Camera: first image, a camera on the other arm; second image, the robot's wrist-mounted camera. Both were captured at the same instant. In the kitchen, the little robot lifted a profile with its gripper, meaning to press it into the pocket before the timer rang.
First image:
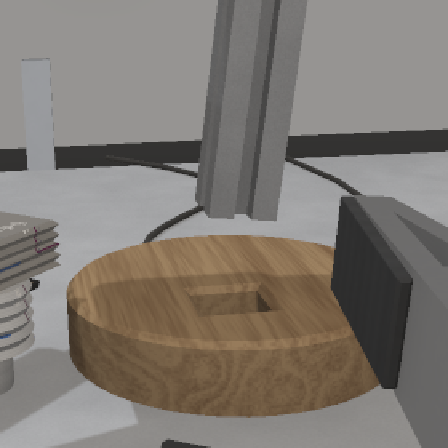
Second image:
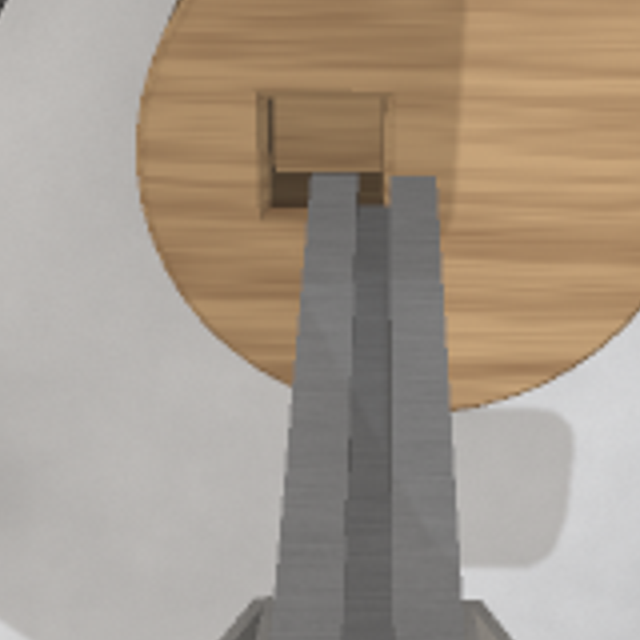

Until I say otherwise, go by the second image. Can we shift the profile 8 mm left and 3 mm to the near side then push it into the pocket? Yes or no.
No. Tilt the profile's rear end 7 deg to the near side, pivoting on its tip. Then make that move, and slide it straight in.
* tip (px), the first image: (234, 210)
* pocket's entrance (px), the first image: (231, 298)
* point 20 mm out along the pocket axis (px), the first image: (231, 234)
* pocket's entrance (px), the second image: (326, 158)
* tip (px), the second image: (373, 229)
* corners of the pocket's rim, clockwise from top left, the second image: (266, 101), (385, 102), (383, 212), (270, 211)
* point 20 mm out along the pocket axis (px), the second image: (324, 201)
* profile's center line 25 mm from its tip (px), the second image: (372, 314)
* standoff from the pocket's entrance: 25 mm
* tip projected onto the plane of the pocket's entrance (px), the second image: (371, 172)
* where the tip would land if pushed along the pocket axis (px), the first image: (234, 289)
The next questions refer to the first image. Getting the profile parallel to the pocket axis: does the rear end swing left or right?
left
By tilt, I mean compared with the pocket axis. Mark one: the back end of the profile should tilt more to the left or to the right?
left
